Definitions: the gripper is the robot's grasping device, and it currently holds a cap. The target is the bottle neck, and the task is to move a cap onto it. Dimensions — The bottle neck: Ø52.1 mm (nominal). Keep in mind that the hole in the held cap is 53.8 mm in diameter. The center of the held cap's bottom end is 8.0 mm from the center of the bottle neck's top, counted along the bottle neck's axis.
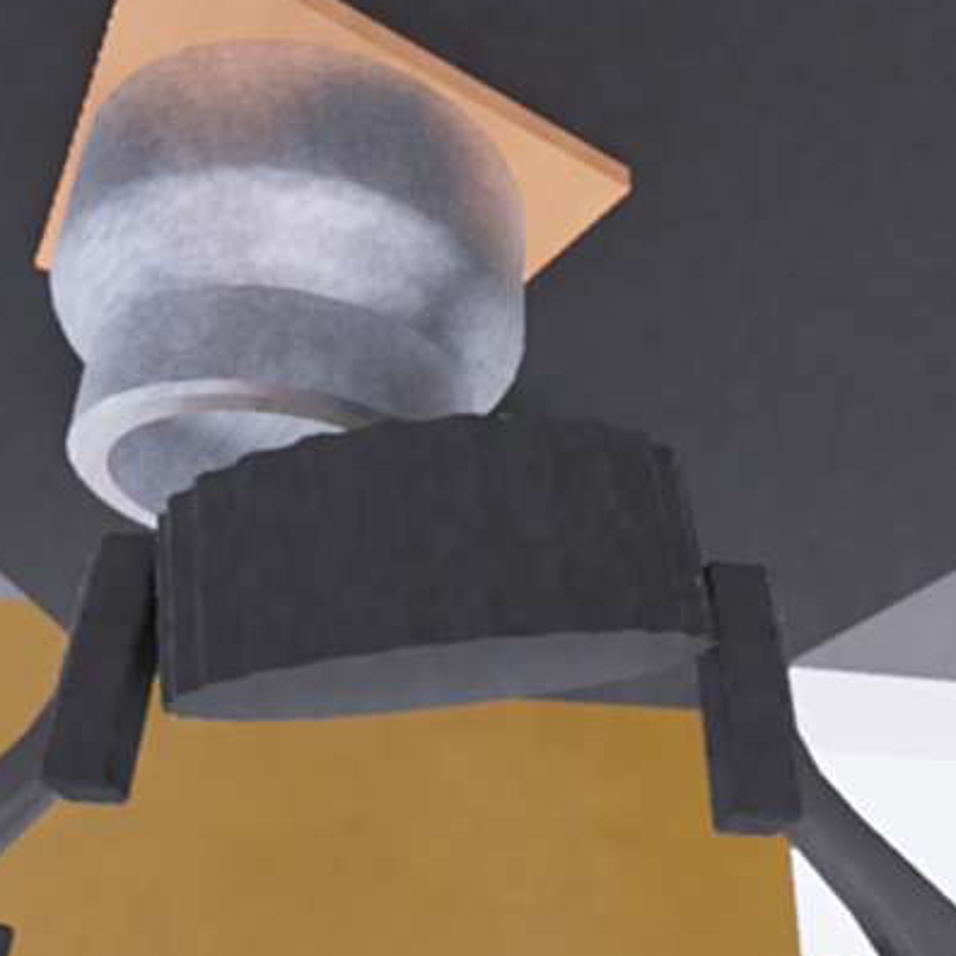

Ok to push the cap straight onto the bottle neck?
No. Swing the cap's back end 10 degrees left and 5 degrees closer to the camera, pivoting on its leading end. Shift the cap 19 mm left and 15 mm farther from the camera. Then push it straight on.
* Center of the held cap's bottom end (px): (423, 518)
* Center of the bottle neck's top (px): (274, 492)
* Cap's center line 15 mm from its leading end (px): (438, 645)
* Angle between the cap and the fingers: 16 degrees
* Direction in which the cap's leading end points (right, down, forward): [-0.12, -0.95, 0.28]
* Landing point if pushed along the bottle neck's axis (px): (427, 457)
